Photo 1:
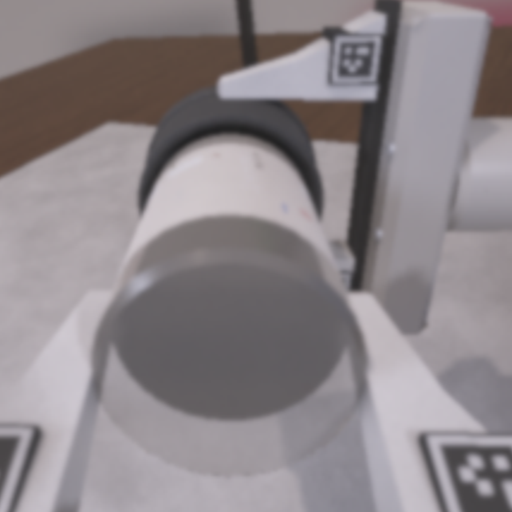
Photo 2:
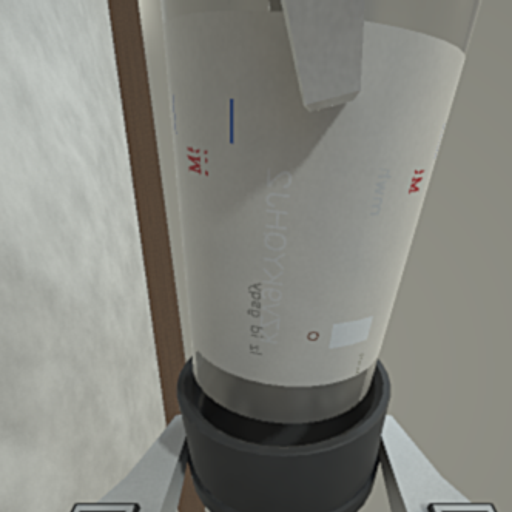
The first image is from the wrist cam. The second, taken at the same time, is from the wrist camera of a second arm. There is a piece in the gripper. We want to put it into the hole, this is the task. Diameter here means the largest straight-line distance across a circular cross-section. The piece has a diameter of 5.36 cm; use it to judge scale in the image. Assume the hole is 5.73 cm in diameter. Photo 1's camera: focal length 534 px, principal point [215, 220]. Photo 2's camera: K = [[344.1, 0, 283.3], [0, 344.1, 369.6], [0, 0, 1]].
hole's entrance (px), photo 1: [230, 205]
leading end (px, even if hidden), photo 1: [229, 209]
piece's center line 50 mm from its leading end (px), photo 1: [229, 277]
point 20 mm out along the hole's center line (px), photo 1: [230, 232]
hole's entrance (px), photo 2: [283, 372]
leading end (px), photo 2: [282, 366]
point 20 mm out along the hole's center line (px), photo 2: [283, 315]
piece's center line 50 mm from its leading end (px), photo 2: [300, 186]
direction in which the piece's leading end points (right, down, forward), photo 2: [-0.08, 0.81, 0.59]
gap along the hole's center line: 2.3 mm
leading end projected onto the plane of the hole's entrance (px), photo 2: [282, 372]
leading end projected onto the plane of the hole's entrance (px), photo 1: [229, 206]
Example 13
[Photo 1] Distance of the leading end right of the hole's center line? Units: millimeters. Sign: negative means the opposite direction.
-0.3
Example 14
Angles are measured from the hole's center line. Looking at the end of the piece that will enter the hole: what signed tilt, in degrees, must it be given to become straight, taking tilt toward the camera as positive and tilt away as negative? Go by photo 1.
5°
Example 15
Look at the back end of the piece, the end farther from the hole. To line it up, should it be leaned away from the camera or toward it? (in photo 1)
Away
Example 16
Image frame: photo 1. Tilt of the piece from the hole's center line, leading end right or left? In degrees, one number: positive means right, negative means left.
0
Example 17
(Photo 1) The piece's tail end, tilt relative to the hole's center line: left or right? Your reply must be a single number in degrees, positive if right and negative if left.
0
